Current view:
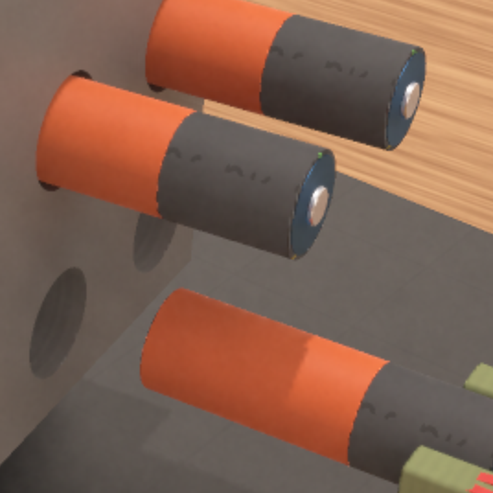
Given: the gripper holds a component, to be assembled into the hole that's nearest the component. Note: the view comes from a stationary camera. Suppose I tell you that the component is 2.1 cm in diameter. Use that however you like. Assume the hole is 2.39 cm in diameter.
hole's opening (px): [58, 323]
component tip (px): [163, 337]
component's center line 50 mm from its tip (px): [402, 426]

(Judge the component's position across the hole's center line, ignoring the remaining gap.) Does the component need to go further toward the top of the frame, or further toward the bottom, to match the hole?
Further toward the bottom

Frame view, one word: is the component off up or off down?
up
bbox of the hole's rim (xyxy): [29, 267, 86, 379]
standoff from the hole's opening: 23.4 mm

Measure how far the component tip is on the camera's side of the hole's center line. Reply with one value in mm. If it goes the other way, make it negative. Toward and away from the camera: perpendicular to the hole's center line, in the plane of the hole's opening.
3.2

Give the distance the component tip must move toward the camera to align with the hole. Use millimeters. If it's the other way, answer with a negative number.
-3.2
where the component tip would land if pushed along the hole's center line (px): [59, 302]

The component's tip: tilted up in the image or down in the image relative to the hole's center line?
up

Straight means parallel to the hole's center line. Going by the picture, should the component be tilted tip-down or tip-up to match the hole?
tip-down
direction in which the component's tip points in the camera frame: [-0.84, -0.33, 0.44]
